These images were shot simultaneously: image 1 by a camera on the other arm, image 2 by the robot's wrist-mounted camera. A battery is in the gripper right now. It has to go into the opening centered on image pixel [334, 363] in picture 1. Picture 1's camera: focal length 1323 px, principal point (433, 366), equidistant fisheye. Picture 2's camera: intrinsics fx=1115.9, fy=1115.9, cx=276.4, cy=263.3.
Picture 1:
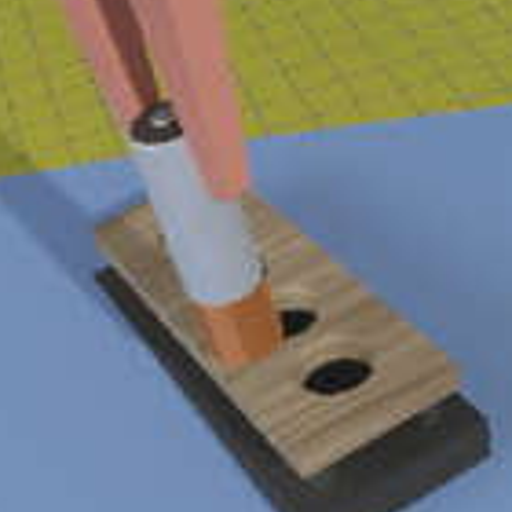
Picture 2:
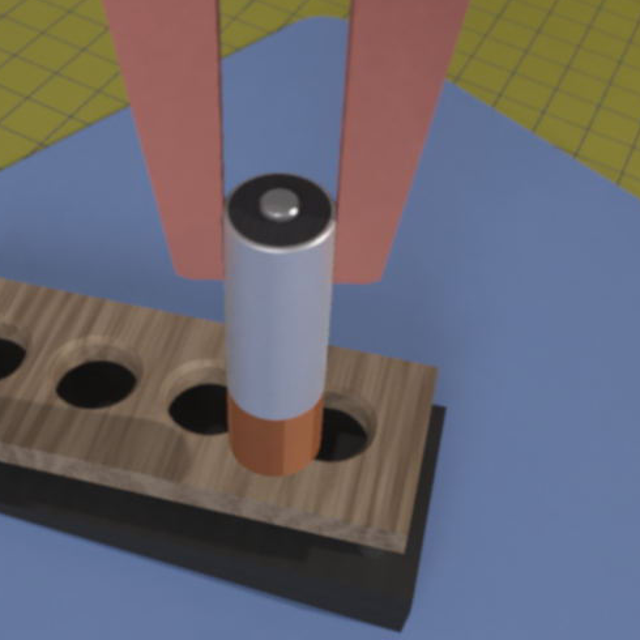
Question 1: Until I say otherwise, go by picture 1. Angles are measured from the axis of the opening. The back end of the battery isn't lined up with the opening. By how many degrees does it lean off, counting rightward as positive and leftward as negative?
-2.8°
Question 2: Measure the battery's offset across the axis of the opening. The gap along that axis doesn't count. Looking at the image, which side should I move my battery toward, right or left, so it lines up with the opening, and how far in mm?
Right, 15.0 mm
